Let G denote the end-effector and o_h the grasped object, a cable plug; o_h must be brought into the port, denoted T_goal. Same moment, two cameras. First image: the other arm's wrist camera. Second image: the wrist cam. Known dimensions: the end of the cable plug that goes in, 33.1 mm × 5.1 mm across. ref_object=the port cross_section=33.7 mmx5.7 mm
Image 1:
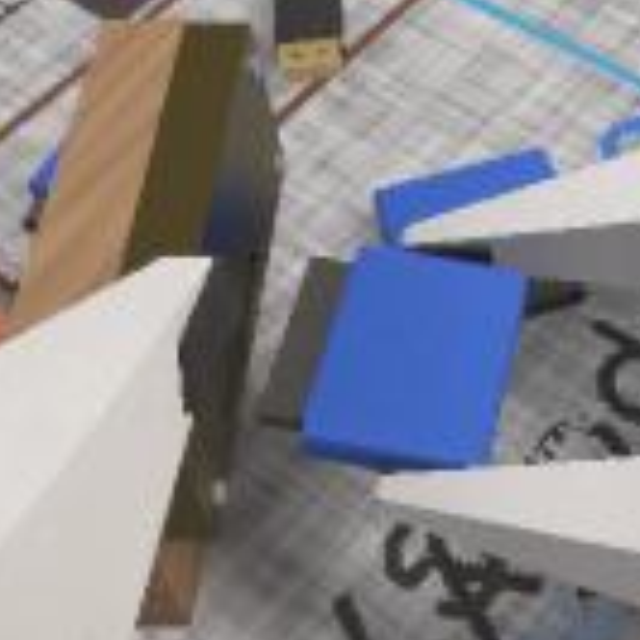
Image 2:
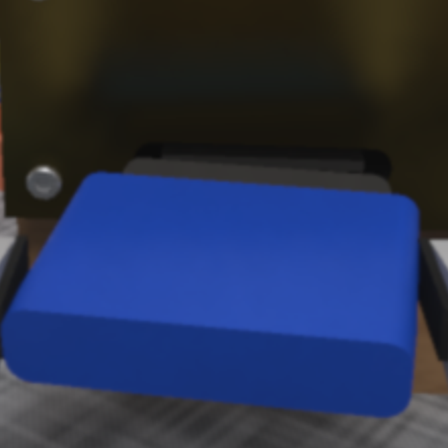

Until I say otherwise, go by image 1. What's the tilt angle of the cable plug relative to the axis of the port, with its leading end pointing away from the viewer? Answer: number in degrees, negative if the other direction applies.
1
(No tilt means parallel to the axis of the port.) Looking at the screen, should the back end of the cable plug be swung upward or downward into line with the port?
upward
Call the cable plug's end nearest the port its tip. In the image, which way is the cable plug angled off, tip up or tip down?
Tip up
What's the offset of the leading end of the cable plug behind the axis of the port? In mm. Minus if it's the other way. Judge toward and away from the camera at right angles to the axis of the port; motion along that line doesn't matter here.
-1
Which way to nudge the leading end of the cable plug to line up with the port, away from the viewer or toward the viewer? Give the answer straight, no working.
away
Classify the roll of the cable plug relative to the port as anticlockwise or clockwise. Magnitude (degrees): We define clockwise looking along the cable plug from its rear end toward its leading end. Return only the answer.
1° anticlockwise
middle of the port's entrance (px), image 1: (240, 333)
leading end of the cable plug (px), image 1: (286, 336)
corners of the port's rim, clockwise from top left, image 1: (252, 245), (258, 265), (227, 427), (220, 408)
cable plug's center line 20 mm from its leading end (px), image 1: (401, 358)
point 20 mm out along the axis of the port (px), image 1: (357, 333)
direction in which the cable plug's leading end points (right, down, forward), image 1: [-0.98, -0.17, 0.09]
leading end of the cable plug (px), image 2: (255, 183)
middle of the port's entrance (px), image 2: (263, 165)
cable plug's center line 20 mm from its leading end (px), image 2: (231, 266)
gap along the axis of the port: 8 mm
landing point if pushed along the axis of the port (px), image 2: (254, 159)
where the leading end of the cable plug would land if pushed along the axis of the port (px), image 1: (238, 336)
